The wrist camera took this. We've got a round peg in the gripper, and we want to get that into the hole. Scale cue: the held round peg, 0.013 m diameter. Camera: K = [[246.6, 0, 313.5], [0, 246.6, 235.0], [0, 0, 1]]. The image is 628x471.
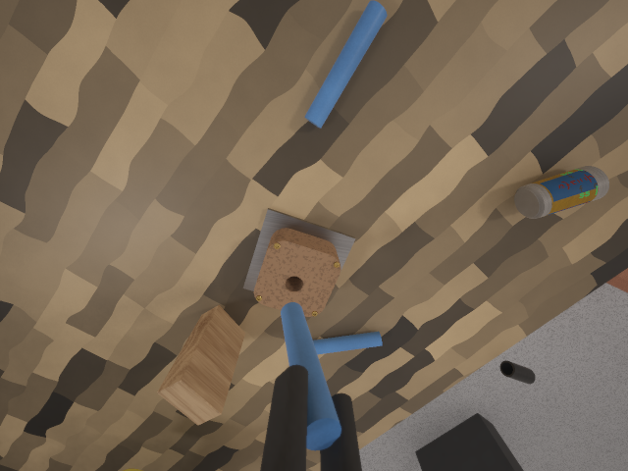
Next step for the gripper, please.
Tilt the round peg's back end 10° to the left and 7° further from the camera, pivoting on its tip. Move the round peg 0.001 m to the right and 0.005 m further from the camera. Then push it straight in.
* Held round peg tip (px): (291, 312)
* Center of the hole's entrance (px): (294, 284)
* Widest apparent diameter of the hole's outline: 18 px
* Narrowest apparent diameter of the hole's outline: 15 px
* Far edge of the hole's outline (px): (293, 292)
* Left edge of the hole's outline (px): (285, 284)
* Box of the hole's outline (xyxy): [285, 276, 303, 292]
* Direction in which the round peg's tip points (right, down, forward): [-0.22, -0.25, 0.94]
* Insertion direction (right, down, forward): [-0.04, -0.36, 0.93]
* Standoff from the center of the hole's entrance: 0.038 m
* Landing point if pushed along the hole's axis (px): (293, 278)
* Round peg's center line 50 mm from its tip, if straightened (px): (286, 393)
